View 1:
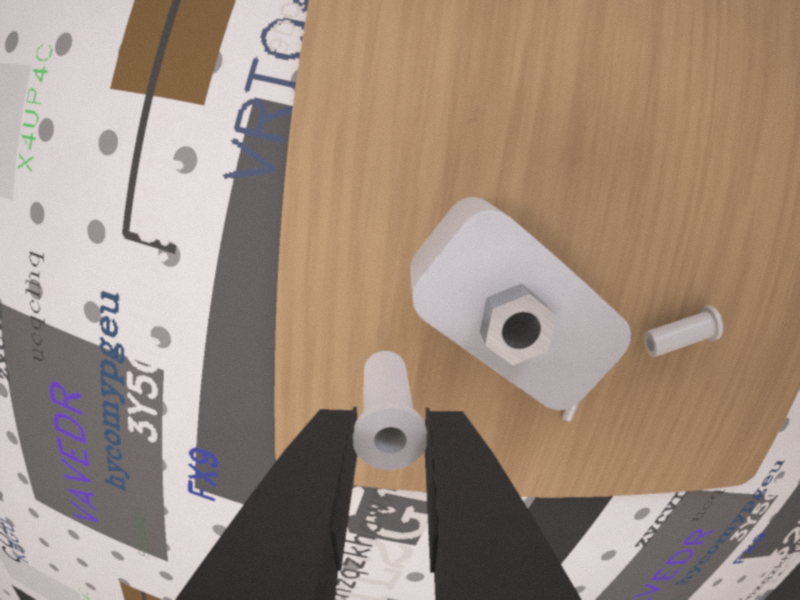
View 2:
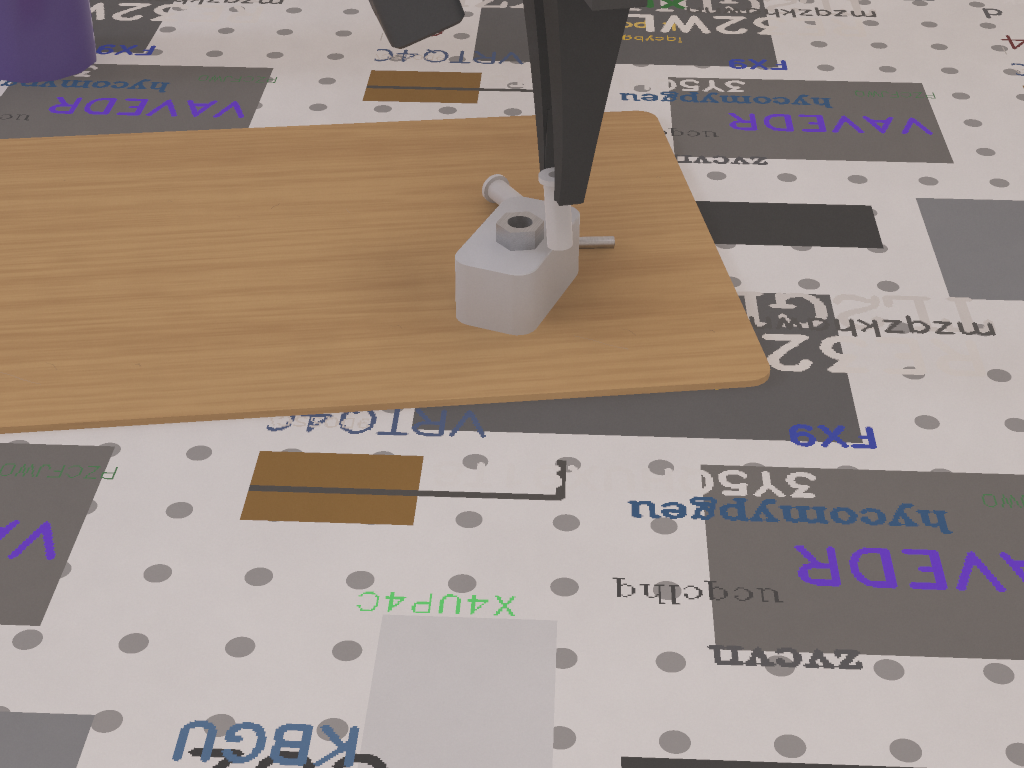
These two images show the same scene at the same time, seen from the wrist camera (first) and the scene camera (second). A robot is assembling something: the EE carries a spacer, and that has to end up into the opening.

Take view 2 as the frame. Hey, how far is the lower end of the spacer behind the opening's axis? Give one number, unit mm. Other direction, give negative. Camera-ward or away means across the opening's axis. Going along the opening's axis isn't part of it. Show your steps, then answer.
View 2: tip at (560, 244), opening at (520, 221)
View 1: tip at (385, 370), opening at (521, 330)
Let g be the gap along the axis, d the offset away from view 2's camera, and s the offset to the right in view 2
s ≈ 15.0 mm
In view 2 it looks -8.1 mm out along the axis: 0.88 g + 0.47 d - 0.01 s = -8.1
In view 1 it looks -30.0 mm across the axis (right is positive): 0.64 d - 0.77 s = -30.0
Solving: g = 6.4 mm, d = -28.8 mm
Answer: -28.8

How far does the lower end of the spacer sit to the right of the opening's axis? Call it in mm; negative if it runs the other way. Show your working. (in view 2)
Tip at (560, 244), opening at (520, 221)
Gap along the axis ≈ 6.4 mm
Pushed straight in, it lands at (559, 260)
Its miss has a component of 40.3 px to the right
Scale that way ≈ 2.69 px/mm
Offset = 40.3 / 2.69 = 15.0 mm
Answer: 15.0

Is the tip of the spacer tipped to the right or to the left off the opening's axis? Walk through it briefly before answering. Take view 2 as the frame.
Tip at (560, 244)
10 mm back along its center line: (558, 219)
If it were straight, that would be at (560, 220)
The difference has a component of 2.0 px to the left
At about 2.78 px/mm, that's 2.0 / 2.78 = 0.7 mm
Its rear end leans asin(0.7 / 10) = 4° that way, so its tip points to the right
Answer: Right
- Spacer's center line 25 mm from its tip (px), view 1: (389, 431)
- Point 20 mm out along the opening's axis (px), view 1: (546, 371)
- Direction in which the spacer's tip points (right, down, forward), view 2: [0.07, 0.85, 0.52]
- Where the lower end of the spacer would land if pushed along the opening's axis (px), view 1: (385, 357)

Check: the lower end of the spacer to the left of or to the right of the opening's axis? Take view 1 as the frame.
Left

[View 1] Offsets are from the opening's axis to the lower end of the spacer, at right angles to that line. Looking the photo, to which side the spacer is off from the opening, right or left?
Left
